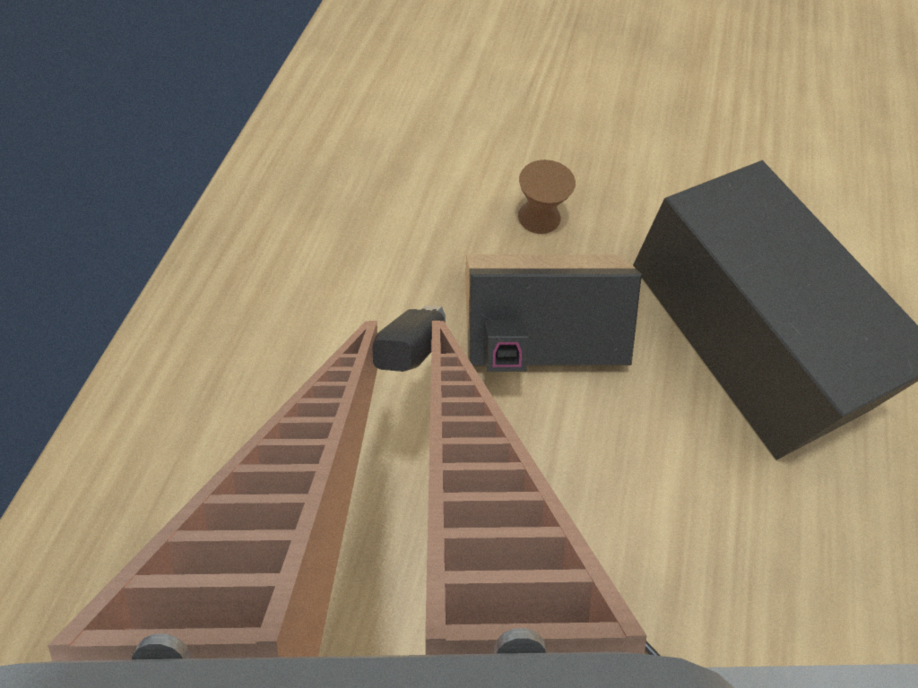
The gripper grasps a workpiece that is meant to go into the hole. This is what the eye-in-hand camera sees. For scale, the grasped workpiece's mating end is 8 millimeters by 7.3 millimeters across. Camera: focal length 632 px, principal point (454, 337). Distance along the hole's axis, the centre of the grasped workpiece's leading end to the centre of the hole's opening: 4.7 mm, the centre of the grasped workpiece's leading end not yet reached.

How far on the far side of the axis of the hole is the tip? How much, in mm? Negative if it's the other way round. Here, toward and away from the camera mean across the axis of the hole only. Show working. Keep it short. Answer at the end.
Tip at (433, 316), hole at (507, 354)
Gap along the axis ≈ 4.7 mm
Pushed straight in, it lands at (433, 312)
Its miss has a component of 53.1 px towards the camera
Scale that way ≈ 2.79 px/mm
Offset = 53.1 / 2.79 = 19.0 mm
Answer: -19.0
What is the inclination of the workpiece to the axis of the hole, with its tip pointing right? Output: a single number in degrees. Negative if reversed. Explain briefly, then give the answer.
Tip at (433, 316)
30 mm back along its center line: (406, 341)
If it were straight, that would be at (433, 349)
The difference has a component of 24.7 px left
At about 3.56 px/mm, that's 24.7 / 3.56 = 6.9 mm
Its tail end leans asin(6.9 / 30) = 13° that way, so its tip points right
Answer: 13
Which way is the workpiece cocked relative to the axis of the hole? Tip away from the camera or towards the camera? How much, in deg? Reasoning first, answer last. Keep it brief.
Tip at (433, 316)
30 mm back along its center line: (406, 341)
If it were straight, that would be at (433, 349)
The difference has a component of 10.9 px towards the camera
At about 3.34 px/mm, that's 10.9 / 3.34 = 3.3 mm
Its tail end leans asin(3.3 / 30) = 6° that way, so its tip points away from the camera
Answer: Away, 6 deg
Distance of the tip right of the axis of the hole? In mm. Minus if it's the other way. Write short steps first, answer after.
Tip at (433, 316), hole at (507, 354)
Gap along the axis ≈ 4.7 mm
Pushed straight in, it lands at (433, 312)
Its miss has a component of 66.5 px left
Scale that way ≈ 2.97 px/mm
Offset = 66.5 / 2.97 = 22.4 mm
Answer: -22.4
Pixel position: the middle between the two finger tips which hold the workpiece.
(405, 342)
